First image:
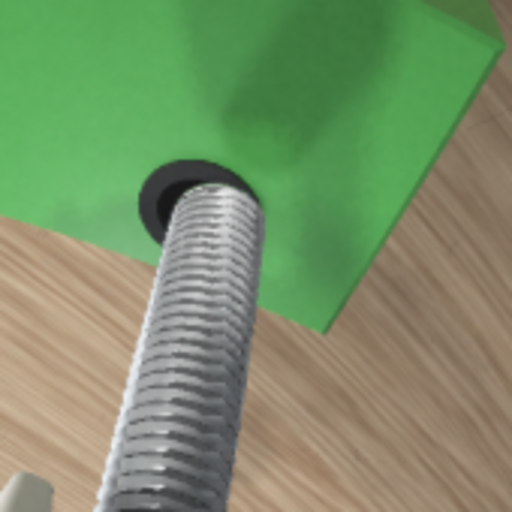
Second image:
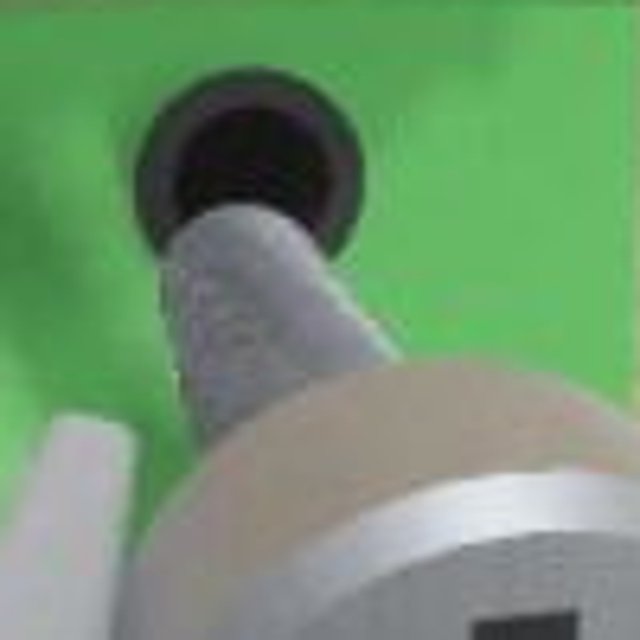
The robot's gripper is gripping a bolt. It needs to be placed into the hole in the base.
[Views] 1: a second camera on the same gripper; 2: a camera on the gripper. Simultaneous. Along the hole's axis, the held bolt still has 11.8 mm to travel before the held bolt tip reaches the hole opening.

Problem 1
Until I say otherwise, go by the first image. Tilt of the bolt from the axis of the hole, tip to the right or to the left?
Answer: Left

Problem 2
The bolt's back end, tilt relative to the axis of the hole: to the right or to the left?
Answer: Right

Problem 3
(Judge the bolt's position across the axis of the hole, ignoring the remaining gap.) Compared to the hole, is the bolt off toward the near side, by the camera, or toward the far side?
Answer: Toward the near side, 10 mm.

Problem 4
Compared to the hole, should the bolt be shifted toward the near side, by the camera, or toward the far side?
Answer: Toward the far side, 10 mm.
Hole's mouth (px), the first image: [198, 215]
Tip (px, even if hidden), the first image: [219, 219]
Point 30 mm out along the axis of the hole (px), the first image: [165, 294]
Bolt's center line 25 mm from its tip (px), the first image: [205, 294]
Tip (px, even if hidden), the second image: [239, 283]
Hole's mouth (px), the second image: [252, 185]
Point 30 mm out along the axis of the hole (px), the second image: [316, 226]
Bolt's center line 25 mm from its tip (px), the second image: [267, 339]
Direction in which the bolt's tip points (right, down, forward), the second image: [-0.13, -0.41, 0.90]
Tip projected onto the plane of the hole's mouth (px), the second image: [219, 264]
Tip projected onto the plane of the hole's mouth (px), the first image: [230, 191]
